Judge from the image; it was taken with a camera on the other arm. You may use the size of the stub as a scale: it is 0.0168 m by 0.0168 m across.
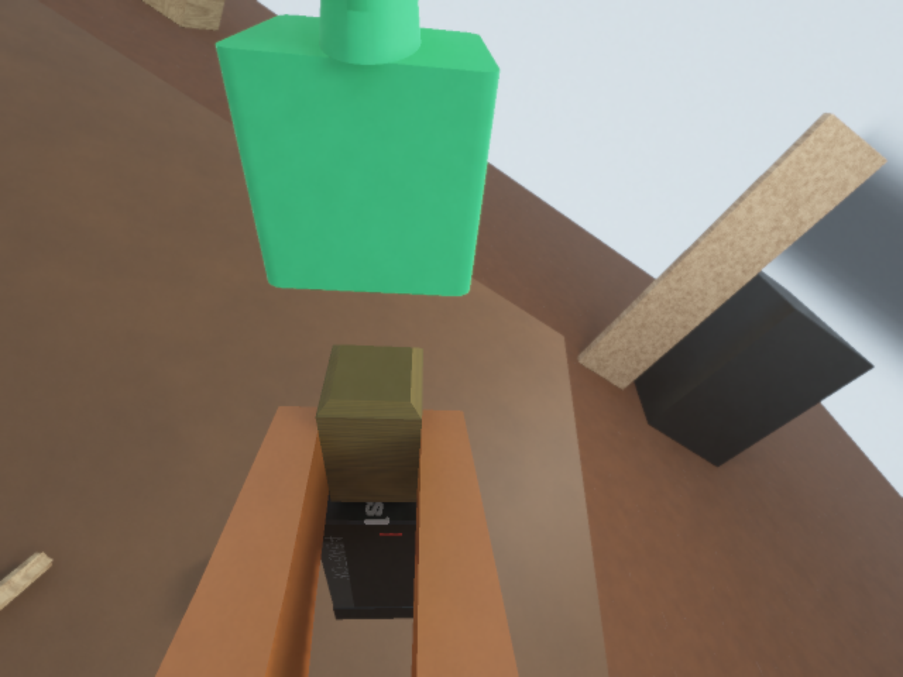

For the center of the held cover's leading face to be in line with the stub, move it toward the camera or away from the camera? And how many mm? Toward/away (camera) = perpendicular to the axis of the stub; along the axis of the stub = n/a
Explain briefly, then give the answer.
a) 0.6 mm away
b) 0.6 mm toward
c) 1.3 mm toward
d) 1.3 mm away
Leading end at (378, 243), stub at (373, 371)
Gap along the axis ≈ 23.9 mm
Pushed straight on, it lands at (381, 365)
Its miss has a component of 5.4 px away from the camera
Scale that way ≈ 4.19 px/mm
Offset = 5.4 / 4.19 = 1.3 mm
=> c

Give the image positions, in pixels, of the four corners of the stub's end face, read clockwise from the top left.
(341, 344), (412, 347), (410, 401), (329, 399)

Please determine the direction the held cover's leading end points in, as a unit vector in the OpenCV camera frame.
[-0.09, 0.75, 0.66]

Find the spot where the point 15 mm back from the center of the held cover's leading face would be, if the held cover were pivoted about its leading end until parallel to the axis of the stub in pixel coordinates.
(375, 126)
